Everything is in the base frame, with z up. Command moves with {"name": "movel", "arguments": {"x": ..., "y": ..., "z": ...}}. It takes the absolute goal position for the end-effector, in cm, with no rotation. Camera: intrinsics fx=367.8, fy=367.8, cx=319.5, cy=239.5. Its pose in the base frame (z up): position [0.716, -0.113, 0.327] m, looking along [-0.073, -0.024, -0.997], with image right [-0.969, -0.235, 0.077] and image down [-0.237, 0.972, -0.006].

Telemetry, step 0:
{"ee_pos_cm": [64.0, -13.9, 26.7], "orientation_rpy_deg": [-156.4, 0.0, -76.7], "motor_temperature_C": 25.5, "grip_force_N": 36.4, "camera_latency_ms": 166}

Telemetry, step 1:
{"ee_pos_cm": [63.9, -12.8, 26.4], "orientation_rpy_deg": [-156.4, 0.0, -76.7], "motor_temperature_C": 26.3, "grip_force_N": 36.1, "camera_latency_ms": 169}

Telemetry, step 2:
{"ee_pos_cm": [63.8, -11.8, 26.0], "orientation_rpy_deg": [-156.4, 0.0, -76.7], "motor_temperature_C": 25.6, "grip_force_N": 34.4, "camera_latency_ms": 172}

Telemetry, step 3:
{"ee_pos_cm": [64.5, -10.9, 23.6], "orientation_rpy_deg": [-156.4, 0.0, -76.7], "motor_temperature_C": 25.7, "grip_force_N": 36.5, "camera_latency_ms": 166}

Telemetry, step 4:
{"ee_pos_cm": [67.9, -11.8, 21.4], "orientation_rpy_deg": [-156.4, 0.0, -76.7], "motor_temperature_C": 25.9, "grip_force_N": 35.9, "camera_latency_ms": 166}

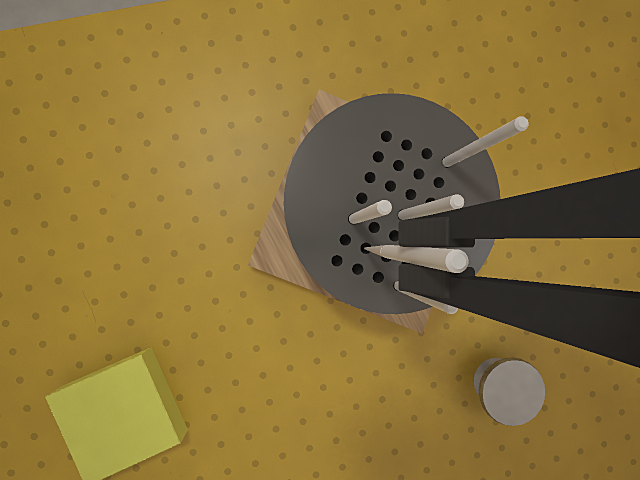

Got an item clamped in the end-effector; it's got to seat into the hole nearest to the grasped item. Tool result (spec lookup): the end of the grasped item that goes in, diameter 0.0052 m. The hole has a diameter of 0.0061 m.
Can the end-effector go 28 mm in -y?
{"name": "movel", "arguments": {"x": 67.9, "y": -14.6, "z": 21.4}}

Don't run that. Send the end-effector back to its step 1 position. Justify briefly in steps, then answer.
Now at [67.9, -11.8, 21.4]
Move by [-4.0, -1.0, 5.0]
x: 67.9 - 4.0 = 63.9
y: -11.8 - 1.0 = -12.8
z: 21.4 + 5.0 = 26.4
Answer: {"name": "movel", "arguments": {"x": 63.9, "y": -12.8, "z": 26.4}}
